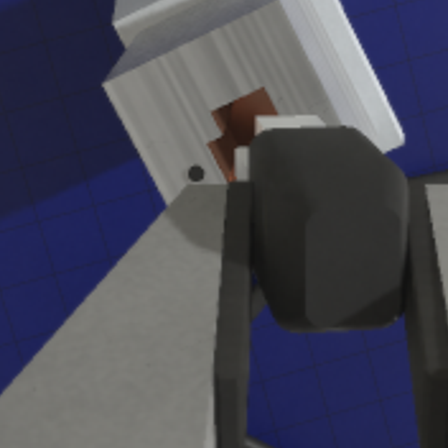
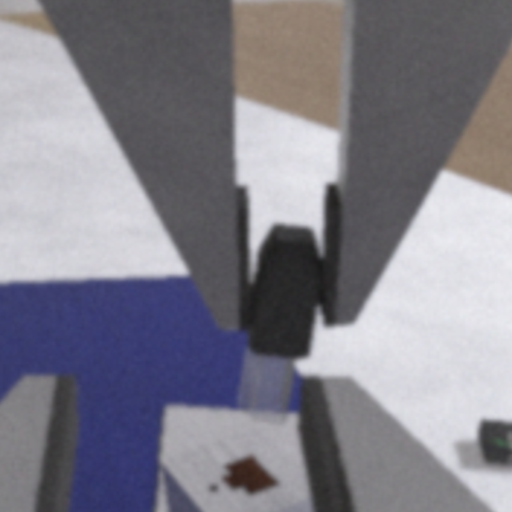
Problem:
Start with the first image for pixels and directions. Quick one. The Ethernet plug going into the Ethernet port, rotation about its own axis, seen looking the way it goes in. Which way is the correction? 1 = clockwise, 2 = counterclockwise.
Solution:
2

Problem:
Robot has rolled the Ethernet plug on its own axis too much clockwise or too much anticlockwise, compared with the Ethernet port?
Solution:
clockwise

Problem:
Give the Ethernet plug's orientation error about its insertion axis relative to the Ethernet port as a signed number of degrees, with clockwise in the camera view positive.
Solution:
26°

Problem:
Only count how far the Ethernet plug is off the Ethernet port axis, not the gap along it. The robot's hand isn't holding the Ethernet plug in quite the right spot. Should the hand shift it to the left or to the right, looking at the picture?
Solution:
It should shift it to the left.

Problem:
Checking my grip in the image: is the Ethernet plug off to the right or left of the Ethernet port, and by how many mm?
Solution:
Right, 3 mm

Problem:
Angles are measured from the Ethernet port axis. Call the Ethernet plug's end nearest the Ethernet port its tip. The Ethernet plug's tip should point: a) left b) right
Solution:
b

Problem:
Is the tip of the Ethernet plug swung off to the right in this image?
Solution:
No.

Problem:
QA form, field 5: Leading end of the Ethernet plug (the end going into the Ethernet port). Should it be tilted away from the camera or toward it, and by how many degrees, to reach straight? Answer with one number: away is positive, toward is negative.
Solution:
-8°

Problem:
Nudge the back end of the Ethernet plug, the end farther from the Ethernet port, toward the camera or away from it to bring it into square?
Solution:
Away from it

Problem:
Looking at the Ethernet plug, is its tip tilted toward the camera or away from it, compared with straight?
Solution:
away

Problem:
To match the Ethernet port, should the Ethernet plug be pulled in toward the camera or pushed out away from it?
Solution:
Pushed out

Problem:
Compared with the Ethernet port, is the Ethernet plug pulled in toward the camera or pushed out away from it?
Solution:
Pulled in

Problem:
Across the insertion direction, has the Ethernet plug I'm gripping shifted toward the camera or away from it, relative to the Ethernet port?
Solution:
It has shifted toward the camera.
